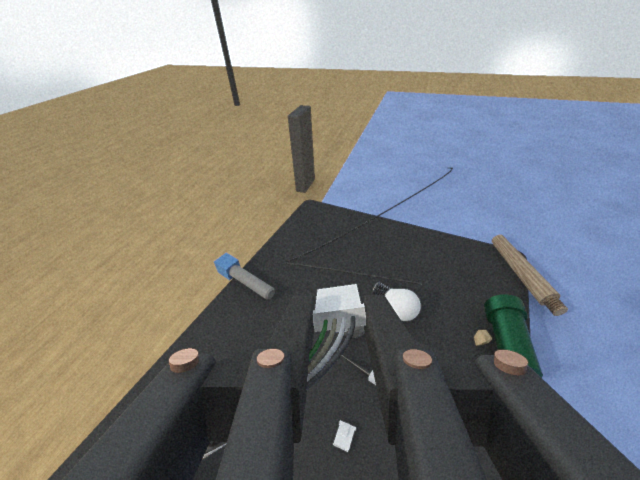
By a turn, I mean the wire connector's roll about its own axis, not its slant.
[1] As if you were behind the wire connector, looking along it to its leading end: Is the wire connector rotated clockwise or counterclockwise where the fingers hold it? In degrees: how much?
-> 8 degrees counterclockwise
